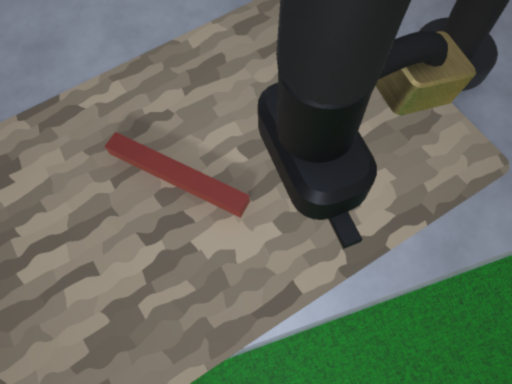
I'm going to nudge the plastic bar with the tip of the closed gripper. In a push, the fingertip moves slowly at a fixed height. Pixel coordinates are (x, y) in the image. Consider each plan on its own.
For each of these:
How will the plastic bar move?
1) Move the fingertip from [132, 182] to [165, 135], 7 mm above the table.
It slides, and turns clockwise by about 35° (seen from above).
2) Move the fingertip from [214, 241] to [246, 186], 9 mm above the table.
It slides, and turns counterclockwise by about 20° (seen from above).
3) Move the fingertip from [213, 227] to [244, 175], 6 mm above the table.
It slides, and turns counterclockwise by about 25° (seen from above).
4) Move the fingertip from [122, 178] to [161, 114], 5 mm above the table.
It slides, and turns clockwise by about 40° (seen from above).
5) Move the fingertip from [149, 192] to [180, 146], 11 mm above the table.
It slides, and turns clockwise by about 30° (seen from above).
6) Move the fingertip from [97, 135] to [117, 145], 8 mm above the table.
It slides along with almost no turn.
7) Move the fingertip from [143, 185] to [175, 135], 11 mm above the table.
It slides, and turns clockwise by about 35° (seen from above).
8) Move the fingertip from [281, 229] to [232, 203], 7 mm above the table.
It slides along with almost no turn.
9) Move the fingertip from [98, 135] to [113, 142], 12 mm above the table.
It slides along with almost no turn.
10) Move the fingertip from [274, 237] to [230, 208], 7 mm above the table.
It slides along with almost no turn.
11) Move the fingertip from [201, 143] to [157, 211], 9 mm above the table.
It slides, and turns clockwise by about 40° (seen from above).
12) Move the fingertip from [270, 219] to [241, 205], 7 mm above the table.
It slides along with almost no turn.
